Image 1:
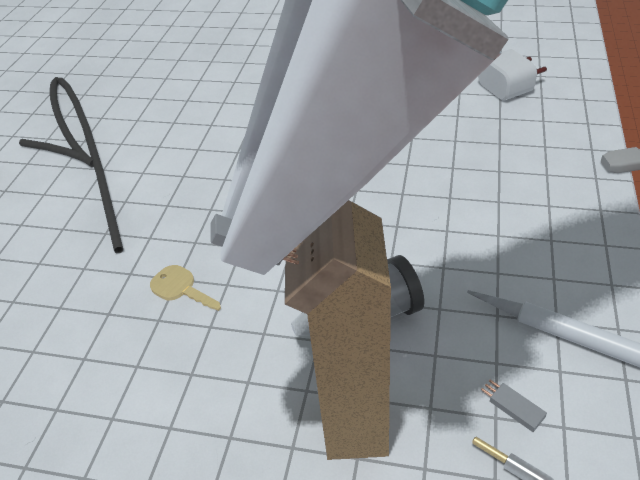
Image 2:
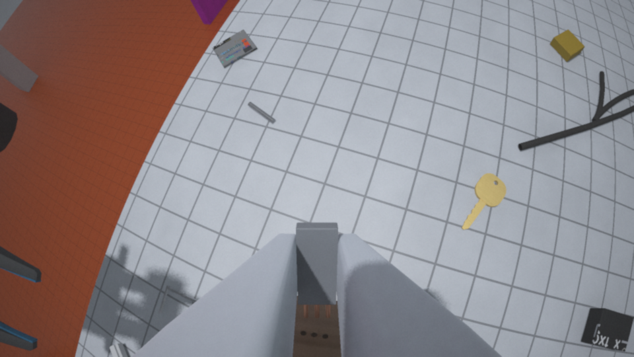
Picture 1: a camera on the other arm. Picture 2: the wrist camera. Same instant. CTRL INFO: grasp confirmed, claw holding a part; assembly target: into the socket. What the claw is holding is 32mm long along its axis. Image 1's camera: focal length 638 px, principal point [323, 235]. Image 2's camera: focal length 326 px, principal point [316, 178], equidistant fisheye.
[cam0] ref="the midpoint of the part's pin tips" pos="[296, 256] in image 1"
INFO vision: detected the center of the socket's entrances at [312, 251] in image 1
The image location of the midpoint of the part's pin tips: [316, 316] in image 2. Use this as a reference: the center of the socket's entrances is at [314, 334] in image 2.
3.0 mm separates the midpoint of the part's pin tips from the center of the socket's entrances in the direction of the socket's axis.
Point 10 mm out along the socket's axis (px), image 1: [288, 240]
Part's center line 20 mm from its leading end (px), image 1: [246, 239]
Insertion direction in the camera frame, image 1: [0.80, 0.41, 0.44]
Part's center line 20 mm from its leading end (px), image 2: [316, 264]
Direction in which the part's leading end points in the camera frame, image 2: [0.00, 0.97, 0.26]
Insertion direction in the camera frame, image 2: [-0.01, 0.93, 0.37]
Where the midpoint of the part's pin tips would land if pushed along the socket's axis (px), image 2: [316, 323]
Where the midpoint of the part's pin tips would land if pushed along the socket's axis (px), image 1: [303, 260]
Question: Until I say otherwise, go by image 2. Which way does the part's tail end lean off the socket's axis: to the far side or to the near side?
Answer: Far side
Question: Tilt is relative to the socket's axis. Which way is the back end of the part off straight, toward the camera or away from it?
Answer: Away from the camera, by 7°.
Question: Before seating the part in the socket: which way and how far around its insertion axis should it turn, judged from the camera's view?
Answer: clockwise 10°
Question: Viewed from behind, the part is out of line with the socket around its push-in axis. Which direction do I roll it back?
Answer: Clockwise
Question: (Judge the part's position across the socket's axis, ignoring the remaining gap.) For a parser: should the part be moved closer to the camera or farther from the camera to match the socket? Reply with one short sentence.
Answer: It should be moved closer to the camera.
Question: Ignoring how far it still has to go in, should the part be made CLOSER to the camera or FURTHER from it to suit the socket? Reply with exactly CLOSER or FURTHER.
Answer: CLOSER
